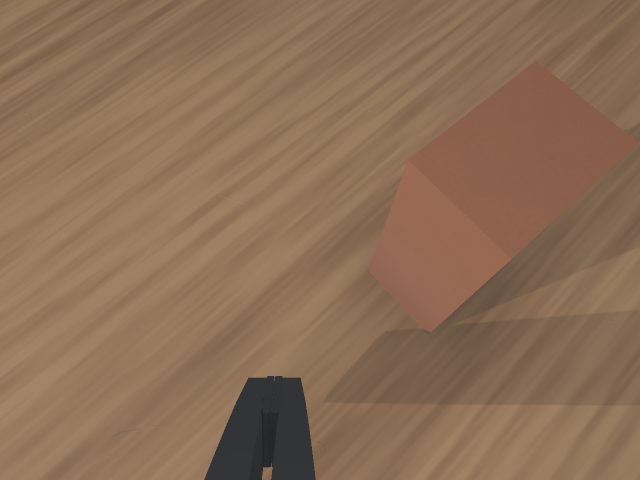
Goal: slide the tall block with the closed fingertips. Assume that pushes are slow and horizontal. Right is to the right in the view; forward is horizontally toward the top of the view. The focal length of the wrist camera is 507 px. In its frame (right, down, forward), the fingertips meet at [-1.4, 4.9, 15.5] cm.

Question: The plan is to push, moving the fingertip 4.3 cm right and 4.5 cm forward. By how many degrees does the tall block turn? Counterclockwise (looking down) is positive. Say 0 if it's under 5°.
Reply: -13
